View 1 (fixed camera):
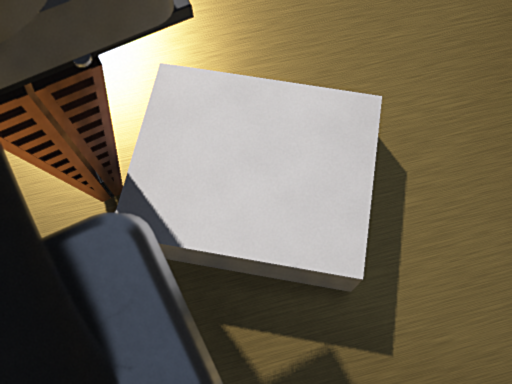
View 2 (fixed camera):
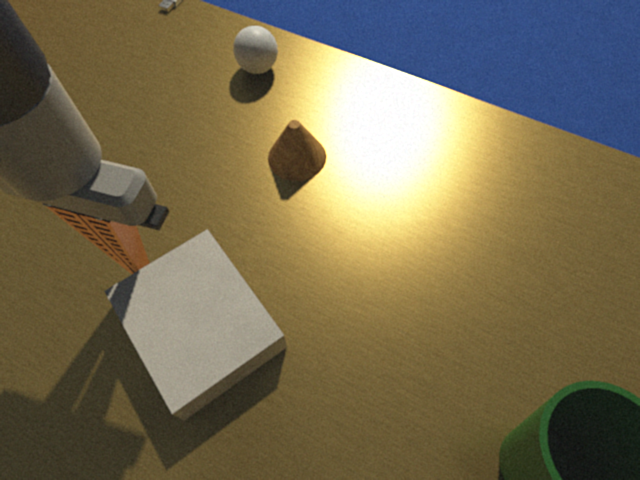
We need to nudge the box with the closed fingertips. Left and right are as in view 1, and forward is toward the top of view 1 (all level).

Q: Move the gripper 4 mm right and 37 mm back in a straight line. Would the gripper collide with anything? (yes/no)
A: yes
